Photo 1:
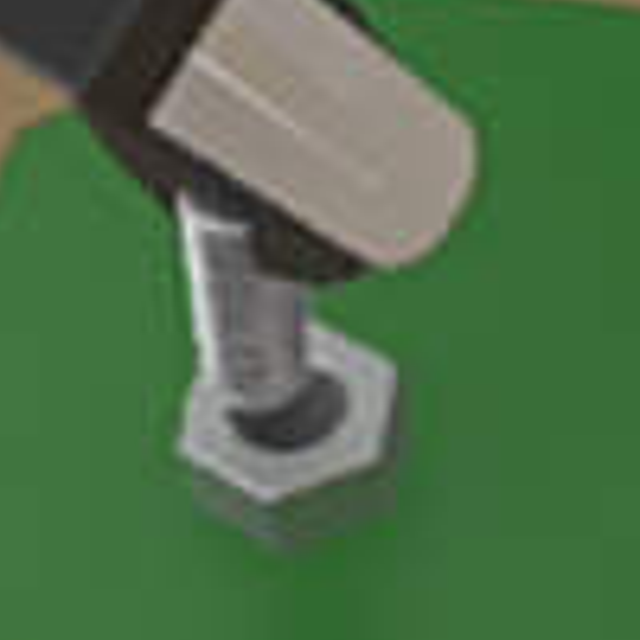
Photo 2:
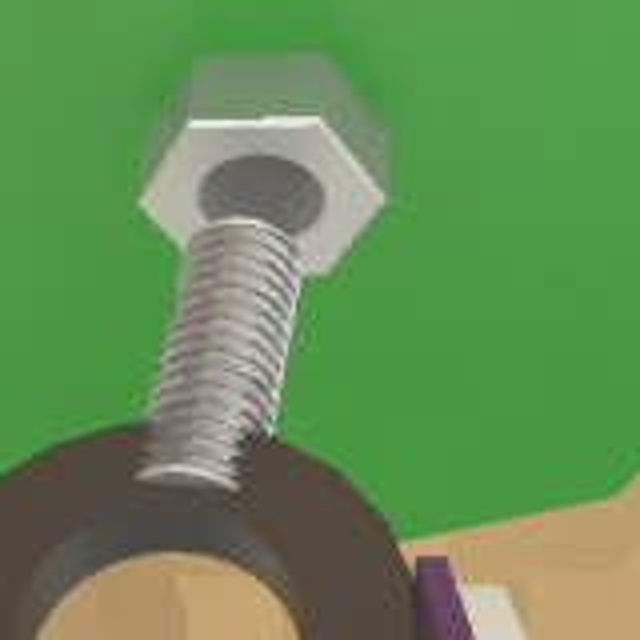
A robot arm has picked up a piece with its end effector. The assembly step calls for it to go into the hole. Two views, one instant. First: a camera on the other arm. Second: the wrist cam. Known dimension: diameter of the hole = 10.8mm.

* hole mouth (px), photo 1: [287, 403]
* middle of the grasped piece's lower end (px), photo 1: [257, 366]
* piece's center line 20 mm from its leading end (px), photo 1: [242, 223]
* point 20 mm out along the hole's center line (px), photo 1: [255, 255]
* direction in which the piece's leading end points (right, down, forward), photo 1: [-0.05, 0.59, 0.81]
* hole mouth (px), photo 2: [260, 204]
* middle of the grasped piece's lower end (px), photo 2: [244, 256]
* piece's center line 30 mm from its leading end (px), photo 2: [177, 566]
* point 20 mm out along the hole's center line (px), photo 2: [249, 387]
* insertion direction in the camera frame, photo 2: [0.08, -0.82, 0.57]
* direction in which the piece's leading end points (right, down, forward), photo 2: [0.19, -0.81, 0.55]
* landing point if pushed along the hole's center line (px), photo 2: [250, 178]
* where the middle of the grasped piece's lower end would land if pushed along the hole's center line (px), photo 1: [271, 429]
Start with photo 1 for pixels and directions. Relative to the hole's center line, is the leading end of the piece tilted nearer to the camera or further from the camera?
further
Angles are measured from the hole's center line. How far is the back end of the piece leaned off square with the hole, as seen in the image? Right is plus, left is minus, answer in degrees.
4°
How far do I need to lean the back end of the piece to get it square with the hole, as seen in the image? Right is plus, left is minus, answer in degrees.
-4°
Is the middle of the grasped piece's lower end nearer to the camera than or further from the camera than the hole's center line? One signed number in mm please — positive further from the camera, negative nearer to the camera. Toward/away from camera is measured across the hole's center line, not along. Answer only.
-3
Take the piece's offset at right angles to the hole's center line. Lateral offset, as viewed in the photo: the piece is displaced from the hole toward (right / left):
Left
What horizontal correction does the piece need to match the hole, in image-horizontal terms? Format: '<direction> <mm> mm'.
right 2 mm
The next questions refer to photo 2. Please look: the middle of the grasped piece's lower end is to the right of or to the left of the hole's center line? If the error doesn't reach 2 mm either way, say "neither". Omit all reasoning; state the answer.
neither
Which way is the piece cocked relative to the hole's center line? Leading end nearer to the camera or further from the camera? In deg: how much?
nearer, 1 degree
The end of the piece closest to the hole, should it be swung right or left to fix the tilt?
It should be swung left.
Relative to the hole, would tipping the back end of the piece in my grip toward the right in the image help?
Yes
